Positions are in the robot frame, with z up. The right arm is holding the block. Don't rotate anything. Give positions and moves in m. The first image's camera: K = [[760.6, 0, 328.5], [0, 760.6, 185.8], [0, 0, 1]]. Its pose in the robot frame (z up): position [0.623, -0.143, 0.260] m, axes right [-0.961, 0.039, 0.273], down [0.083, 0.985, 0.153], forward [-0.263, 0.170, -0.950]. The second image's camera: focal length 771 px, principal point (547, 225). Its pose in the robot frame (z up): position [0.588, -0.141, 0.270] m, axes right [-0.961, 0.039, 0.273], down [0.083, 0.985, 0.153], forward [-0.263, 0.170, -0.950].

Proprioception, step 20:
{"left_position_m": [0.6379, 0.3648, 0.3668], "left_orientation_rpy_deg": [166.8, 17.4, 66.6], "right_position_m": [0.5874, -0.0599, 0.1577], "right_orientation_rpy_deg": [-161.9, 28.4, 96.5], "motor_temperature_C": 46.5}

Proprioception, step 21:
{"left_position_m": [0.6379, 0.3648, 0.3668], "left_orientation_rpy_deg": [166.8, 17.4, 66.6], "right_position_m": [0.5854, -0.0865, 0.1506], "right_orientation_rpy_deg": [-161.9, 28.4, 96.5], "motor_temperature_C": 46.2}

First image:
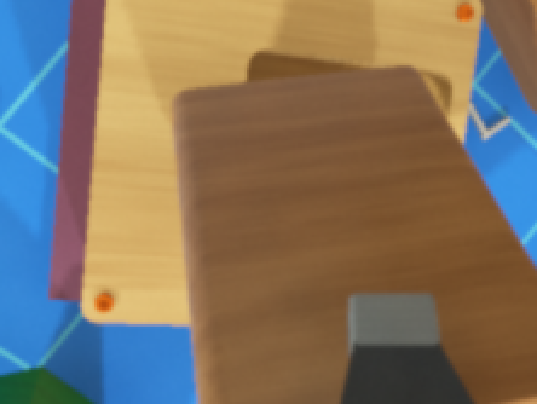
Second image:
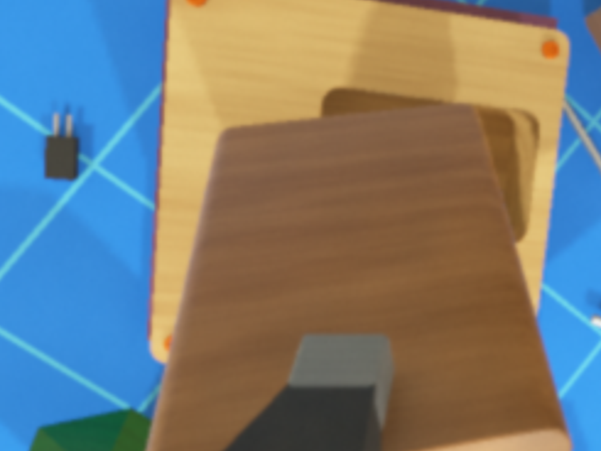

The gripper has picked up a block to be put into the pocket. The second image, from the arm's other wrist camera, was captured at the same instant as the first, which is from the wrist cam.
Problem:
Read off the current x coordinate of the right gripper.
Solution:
0.5854 m
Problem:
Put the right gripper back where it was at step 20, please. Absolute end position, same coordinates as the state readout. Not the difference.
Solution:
[0.5874, -0.0599, 0.1577]
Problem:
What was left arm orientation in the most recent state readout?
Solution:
[166.8, 17.4, 66.6]
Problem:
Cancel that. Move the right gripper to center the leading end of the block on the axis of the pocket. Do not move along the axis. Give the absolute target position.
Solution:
[0.5664, -0.0865, 0.1506]
